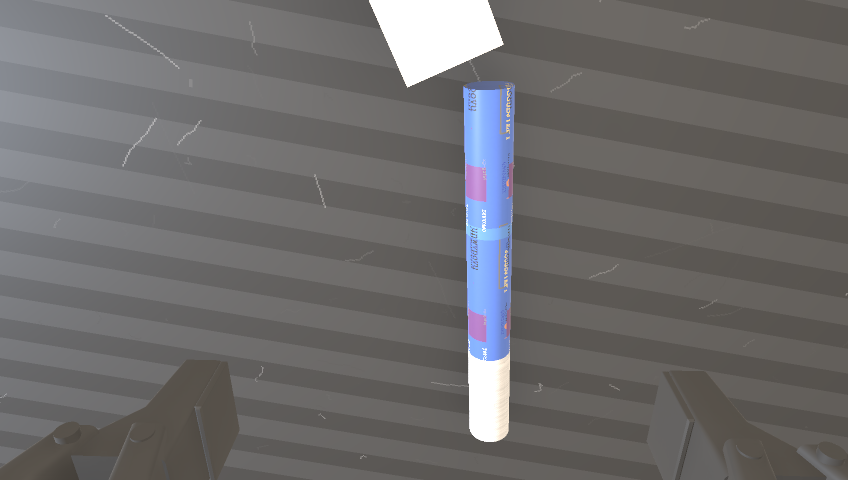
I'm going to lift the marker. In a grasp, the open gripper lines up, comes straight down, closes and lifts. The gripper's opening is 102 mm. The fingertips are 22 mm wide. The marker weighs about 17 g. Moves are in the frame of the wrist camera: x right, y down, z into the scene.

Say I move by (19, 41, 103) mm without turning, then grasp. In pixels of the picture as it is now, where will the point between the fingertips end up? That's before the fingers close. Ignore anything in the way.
(478, 428)

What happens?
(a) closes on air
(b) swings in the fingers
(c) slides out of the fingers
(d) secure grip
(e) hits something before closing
d
